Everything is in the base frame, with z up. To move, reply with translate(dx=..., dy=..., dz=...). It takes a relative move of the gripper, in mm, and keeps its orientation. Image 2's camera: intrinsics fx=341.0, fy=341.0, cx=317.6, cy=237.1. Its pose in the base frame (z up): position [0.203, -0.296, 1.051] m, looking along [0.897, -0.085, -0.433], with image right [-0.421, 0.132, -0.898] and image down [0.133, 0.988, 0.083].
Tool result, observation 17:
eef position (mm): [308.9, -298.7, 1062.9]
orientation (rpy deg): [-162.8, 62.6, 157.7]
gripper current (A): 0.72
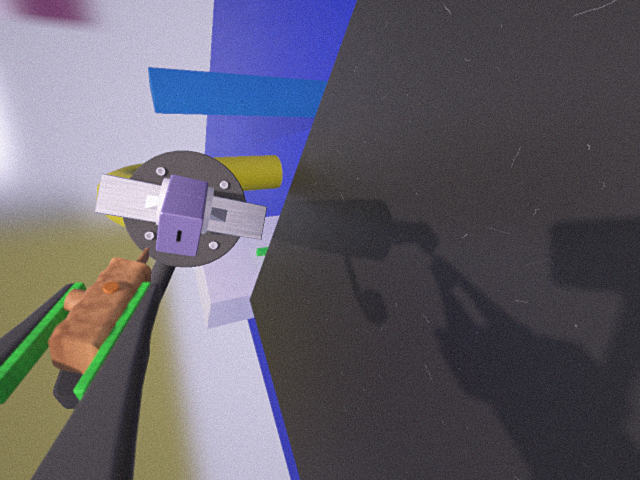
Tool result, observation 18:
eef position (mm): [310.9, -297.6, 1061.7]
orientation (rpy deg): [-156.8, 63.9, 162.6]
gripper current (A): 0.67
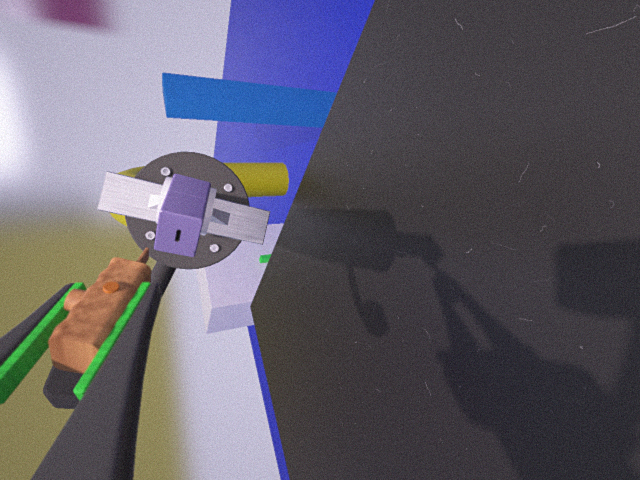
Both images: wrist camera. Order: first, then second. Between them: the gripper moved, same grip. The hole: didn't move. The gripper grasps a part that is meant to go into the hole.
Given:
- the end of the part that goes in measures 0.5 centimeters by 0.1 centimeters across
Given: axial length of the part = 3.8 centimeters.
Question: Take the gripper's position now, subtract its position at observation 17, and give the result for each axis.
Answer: [2.0, 1.1, -1.2]
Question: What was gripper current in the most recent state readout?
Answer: 0.67 A
